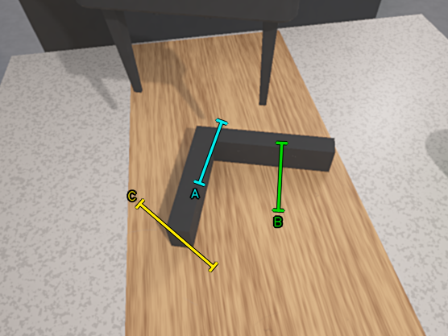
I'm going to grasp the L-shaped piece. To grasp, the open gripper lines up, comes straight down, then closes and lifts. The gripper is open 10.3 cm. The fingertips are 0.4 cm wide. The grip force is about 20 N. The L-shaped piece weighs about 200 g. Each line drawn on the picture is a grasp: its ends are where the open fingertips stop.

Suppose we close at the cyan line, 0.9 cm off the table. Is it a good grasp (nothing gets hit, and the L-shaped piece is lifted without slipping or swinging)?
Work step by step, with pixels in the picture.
Open fingertips: (199, 183) and (221, 121)
Way in: a finger hits the L-shaped piece at (197, 172).
Answer: No
